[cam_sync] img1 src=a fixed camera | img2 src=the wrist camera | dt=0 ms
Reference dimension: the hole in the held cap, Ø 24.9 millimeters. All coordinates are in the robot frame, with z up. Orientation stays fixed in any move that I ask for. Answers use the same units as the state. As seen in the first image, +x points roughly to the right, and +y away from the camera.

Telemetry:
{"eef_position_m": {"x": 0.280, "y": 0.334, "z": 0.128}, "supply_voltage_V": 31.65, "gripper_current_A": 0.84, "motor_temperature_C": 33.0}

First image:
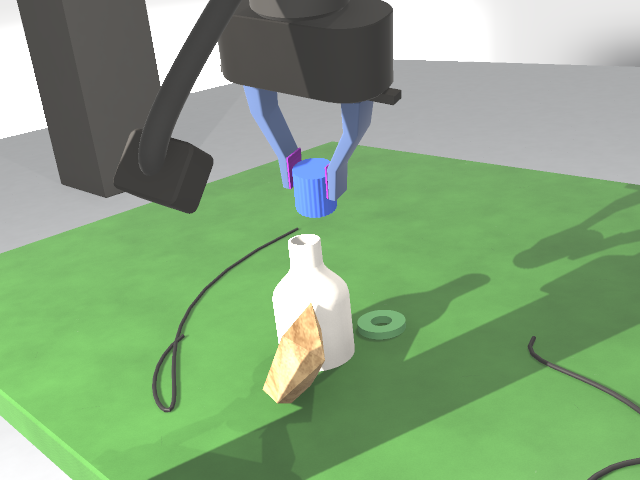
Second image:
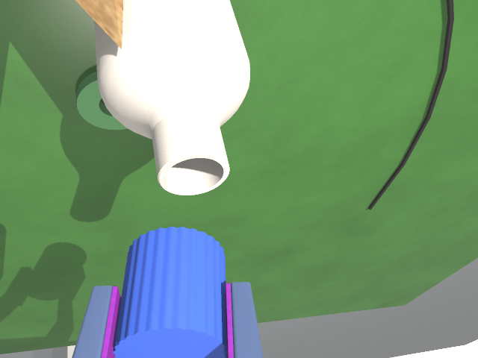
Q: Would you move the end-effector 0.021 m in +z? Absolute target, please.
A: {"x": 0.280, "y": 0.334, "z": 0.149}

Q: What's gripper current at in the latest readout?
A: 0.84 A
